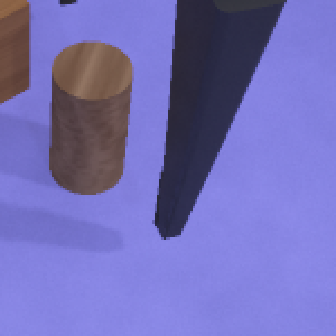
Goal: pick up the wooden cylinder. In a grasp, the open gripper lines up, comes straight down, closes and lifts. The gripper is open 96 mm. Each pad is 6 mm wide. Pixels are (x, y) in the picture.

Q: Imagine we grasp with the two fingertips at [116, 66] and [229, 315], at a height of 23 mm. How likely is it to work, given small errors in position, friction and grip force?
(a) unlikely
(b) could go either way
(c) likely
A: a
